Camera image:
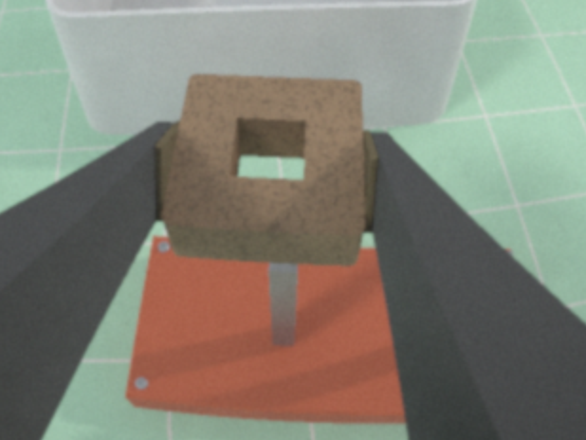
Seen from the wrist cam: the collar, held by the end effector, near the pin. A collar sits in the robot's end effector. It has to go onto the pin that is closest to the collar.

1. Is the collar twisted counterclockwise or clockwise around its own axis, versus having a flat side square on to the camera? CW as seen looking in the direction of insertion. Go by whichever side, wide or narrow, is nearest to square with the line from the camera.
Clockwise
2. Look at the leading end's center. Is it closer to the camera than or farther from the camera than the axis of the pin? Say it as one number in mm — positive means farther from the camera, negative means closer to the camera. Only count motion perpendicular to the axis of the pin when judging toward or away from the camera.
-2.6
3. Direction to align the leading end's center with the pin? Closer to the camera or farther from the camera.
Farther
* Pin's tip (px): (283, 259)
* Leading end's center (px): (270, 184)
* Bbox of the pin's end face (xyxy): [268, 245, 298, 272]
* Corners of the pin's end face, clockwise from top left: (270, 245), (298, 247), (297, 272), (268, 271)
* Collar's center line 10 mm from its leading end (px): (269, 157)
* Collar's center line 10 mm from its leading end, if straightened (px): (269, 157)
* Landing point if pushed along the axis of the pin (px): (273, 268)
